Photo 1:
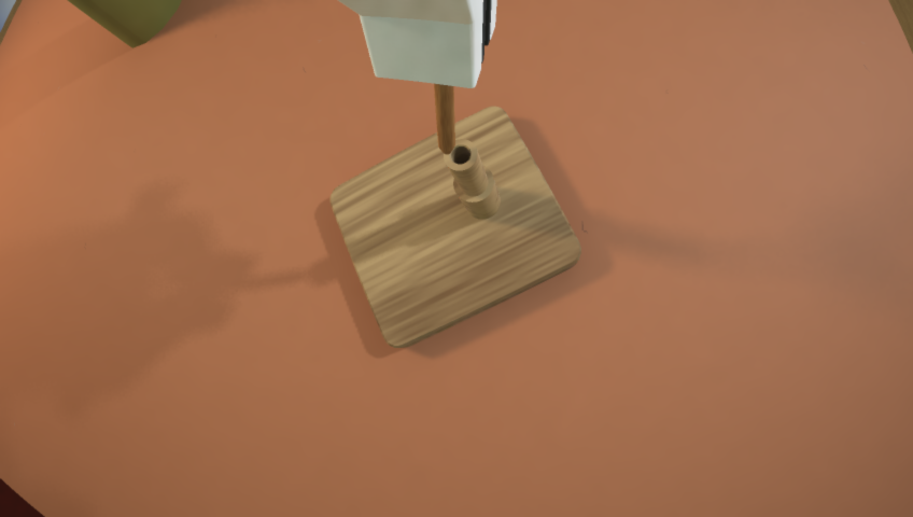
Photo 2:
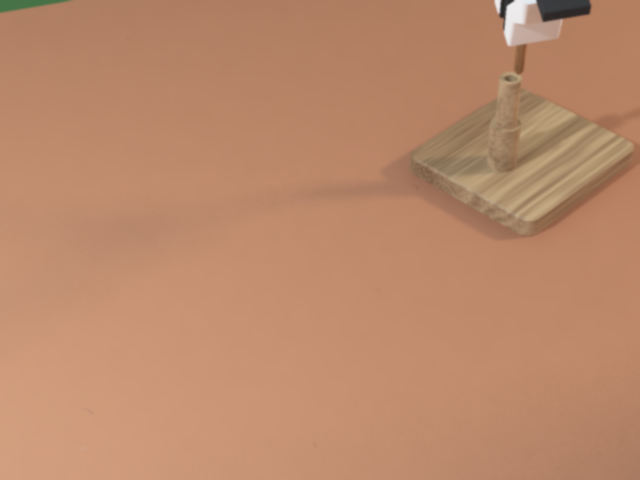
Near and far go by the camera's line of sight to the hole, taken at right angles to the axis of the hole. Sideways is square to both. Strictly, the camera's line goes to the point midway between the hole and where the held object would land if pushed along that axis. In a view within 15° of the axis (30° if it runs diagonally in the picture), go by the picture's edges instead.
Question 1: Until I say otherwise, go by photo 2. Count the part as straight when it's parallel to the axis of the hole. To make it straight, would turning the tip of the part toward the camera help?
Yes
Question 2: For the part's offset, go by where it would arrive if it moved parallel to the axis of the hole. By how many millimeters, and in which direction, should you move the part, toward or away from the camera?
1.4 mm toward the camera
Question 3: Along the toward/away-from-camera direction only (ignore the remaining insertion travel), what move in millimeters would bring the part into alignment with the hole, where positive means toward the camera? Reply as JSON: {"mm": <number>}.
{"mm": 1.4}
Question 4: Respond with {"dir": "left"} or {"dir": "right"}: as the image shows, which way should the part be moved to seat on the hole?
{"dir": "left"}
